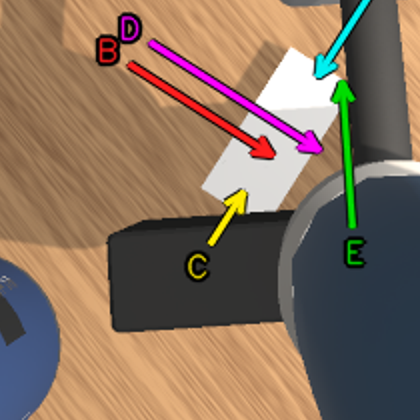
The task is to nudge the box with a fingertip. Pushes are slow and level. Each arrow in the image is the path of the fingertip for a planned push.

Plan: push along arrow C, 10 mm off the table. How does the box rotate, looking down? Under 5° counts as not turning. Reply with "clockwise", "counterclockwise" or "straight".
straight
